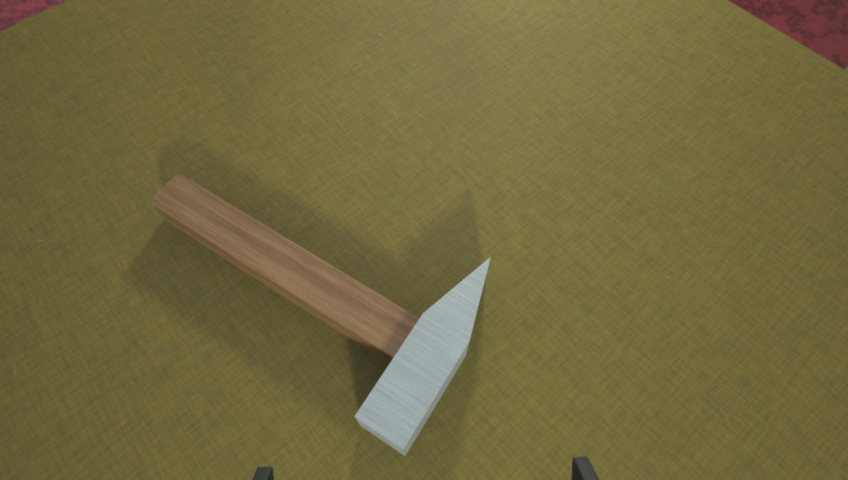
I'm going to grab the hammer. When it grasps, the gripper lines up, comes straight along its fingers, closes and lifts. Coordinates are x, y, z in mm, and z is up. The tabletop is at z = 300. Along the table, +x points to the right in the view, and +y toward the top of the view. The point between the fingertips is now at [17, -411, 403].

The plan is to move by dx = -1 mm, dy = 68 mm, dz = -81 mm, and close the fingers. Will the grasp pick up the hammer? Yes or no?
No

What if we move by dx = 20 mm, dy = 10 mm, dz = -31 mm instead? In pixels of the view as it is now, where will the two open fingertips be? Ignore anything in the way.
[353, 457] and [599, 449]

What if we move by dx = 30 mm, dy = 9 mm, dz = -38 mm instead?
[382, 463] and [622, 455]

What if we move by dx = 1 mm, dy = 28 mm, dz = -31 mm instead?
[307, 406] and [545, 399]
